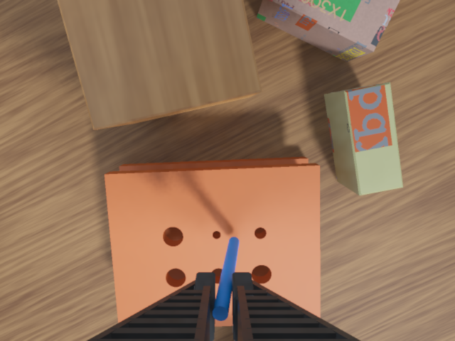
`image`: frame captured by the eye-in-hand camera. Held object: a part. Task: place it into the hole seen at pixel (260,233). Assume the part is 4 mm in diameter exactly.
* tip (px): (234, 241)
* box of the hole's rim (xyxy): [254, 227, 266, 239]
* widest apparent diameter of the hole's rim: 12 px
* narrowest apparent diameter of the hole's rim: 12 px
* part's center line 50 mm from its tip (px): (220, 312)
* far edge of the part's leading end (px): (235, 246)
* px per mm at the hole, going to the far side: 2.5
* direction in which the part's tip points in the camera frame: [0.09, -0.18, 0.98]
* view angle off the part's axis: 21 degrees
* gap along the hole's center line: 4.2 mm
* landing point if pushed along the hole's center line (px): (233, 238)
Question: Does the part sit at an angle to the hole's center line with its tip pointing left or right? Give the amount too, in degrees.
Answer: right, 5 degrees
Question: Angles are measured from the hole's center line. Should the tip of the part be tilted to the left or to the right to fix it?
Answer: The tip should be tilted to the left.
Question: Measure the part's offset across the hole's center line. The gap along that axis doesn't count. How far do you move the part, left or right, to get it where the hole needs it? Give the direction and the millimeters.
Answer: 10.5 mm right
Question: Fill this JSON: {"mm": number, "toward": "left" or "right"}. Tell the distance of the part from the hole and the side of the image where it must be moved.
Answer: {"mm": 10.5, "toward": "right"}
